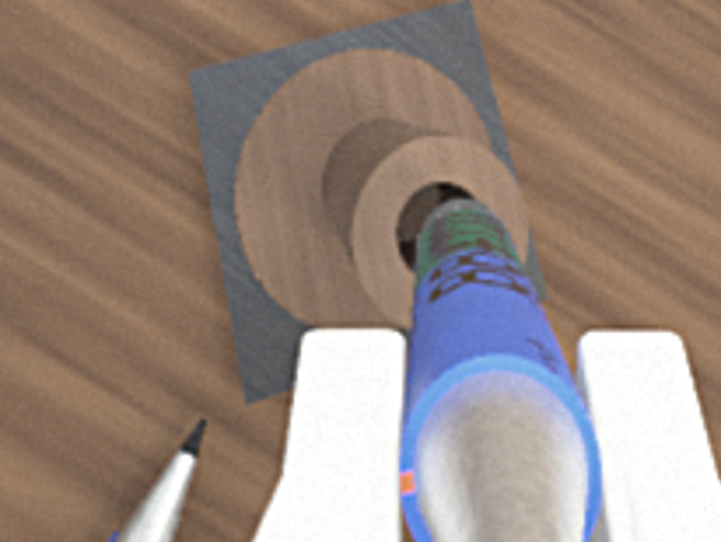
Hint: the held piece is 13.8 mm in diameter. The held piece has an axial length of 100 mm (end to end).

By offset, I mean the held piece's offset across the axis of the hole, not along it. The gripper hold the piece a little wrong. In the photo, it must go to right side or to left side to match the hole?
Left side
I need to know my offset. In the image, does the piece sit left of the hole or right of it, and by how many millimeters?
Right of it, 1.1 mm
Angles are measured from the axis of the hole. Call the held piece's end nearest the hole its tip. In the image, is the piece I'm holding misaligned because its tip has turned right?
Yes
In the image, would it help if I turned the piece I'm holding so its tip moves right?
No
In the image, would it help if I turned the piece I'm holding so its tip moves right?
No
